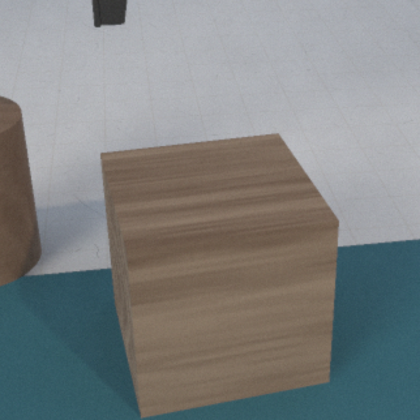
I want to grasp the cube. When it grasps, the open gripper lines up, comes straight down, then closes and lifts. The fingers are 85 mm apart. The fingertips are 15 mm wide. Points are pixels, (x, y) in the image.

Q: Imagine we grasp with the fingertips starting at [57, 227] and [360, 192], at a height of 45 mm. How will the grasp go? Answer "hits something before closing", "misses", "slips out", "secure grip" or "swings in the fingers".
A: secure grip
